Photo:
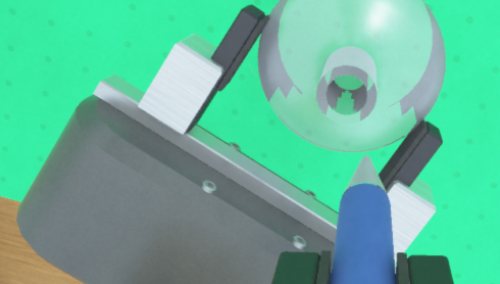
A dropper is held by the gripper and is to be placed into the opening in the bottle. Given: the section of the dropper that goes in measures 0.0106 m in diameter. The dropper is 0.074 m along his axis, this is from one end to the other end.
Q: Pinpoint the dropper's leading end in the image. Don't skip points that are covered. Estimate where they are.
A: [366, 159]
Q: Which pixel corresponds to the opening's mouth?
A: [346, 95]
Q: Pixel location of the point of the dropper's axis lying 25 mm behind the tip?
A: [365, 200]
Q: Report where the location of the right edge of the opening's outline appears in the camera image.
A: [367, 96]
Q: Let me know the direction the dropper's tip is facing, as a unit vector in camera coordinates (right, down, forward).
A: [0.02, -0.25, 0.97]
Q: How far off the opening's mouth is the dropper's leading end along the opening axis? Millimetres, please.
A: Unclear from nearly end-on: probably 2 to 19 mm. A look from the side would help.
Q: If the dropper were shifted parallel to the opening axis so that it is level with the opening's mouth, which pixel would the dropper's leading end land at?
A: [366, 143]
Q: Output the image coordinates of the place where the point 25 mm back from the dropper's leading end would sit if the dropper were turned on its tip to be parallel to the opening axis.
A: [365, 200]
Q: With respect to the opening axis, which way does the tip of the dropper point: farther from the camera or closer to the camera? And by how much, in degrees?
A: 0°
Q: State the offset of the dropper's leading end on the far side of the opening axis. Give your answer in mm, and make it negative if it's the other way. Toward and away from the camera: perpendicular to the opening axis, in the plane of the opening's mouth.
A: +13.3
